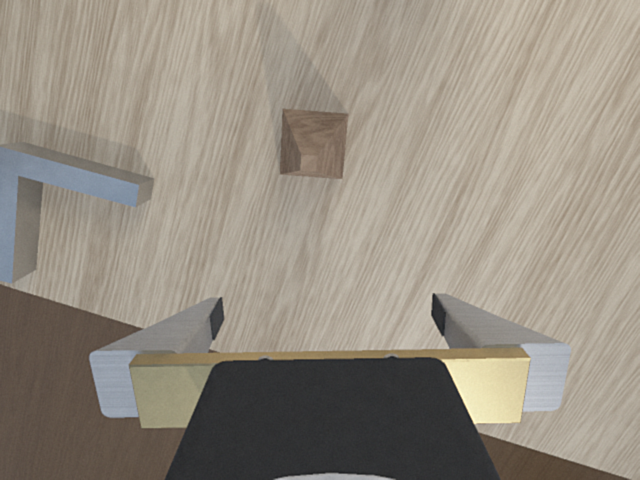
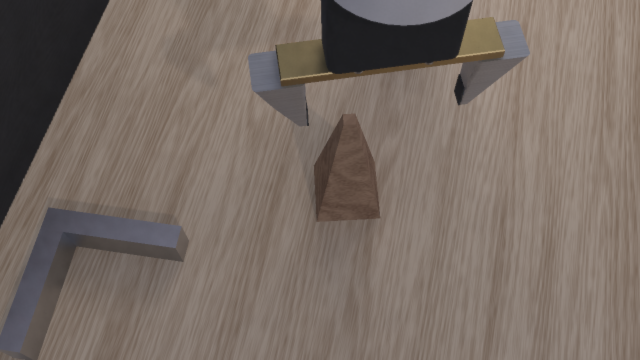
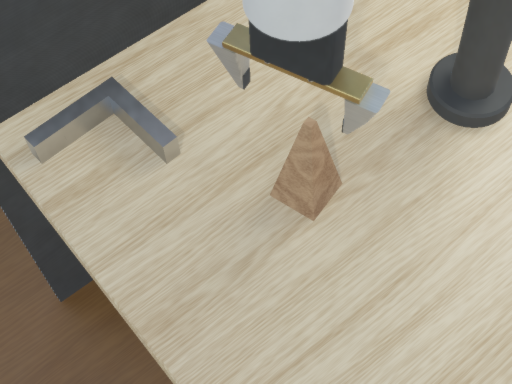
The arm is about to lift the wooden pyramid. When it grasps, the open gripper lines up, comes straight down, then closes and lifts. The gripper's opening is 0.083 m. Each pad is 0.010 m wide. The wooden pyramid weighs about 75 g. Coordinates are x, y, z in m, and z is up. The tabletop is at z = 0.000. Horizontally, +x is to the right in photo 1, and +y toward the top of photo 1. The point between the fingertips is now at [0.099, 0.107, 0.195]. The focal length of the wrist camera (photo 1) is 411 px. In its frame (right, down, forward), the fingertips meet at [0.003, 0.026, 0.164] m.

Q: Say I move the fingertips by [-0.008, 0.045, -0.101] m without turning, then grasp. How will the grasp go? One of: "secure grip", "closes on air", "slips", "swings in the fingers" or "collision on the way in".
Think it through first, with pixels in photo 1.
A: Open fingertips: [243, 161] and [381, 157]
Their height above the table: 0.094 m
Way in: clear.
The fingers overlap it by 0.020 m from their tips.
Width at the pads: 0.016 m
Once gripped, the pads press on it about 10° from head-on.
Weight: about 75 g
Center of mass: [312, 148], 0.001 m horizontally from the middle of where it's gripped
The pads can hold that.
Answer: secure grip

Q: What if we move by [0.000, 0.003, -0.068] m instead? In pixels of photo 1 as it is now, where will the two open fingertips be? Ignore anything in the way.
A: [251, 246] and [401, 243]

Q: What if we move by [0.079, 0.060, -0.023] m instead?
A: [418, 149] and [623, 144]
